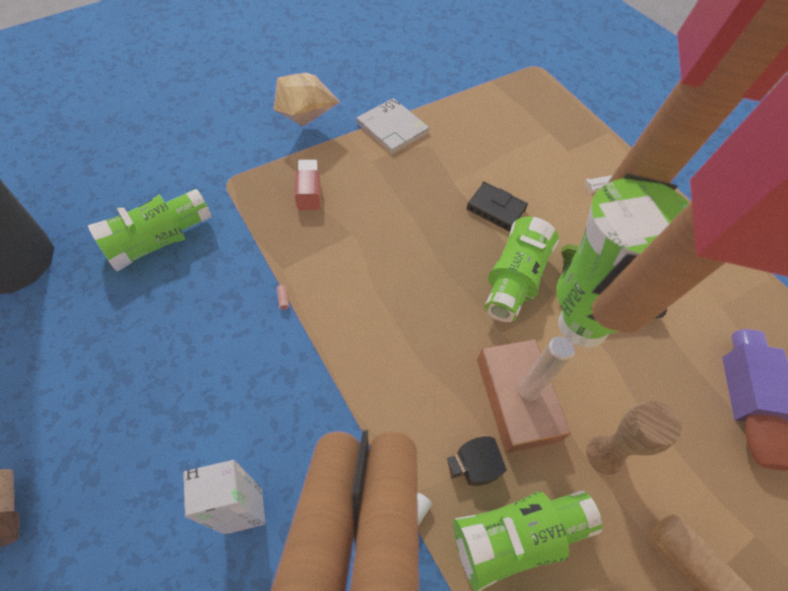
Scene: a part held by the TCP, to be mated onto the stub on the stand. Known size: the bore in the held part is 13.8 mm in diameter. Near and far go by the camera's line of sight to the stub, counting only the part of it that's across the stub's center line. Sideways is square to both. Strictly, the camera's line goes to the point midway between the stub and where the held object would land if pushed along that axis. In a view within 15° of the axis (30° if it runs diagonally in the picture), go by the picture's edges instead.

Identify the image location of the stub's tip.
(562, 347)
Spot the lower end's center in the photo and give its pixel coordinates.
(583, 325)
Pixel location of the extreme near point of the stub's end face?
(556, 354)
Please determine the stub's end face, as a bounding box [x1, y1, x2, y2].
[551, 337, 573, 357]
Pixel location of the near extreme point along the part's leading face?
(570, 342)
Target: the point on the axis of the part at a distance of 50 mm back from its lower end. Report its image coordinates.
(621, 257)
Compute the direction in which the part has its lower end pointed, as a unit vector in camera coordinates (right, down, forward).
[0.01, 0.57, 0.82]
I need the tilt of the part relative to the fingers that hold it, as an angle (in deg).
9°
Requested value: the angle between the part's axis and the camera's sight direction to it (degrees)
36°
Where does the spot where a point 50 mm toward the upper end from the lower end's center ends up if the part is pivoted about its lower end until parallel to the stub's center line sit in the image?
(631, 264)
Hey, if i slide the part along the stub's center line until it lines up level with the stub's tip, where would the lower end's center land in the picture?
(563, 350)
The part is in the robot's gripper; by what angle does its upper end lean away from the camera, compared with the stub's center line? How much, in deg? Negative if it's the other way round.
0
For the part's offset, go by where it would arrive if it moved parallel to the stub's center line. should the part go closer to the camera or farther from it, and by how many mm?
farther from the camera, 1.0 mm
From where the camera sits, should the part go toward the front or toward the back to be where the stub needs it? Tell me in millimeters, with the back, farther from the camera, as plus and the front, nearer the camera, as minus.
+1.0 mm
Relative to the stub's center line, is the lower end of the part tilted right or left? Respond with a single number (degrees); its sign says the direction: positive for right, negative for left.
5
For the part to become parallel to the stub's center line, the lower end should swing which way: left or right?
Left
